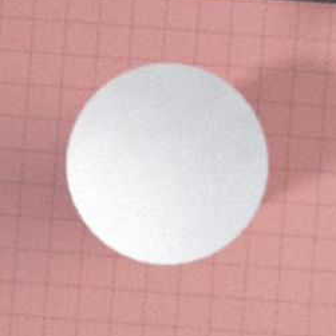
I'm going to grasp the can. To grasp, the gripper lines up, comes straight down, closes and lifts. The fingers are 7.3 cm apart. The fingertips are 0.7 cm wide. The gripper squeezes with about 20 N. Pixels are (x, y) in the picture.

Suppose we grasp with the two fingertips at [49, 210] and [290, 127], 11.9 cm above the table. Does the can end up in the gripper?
Yes.
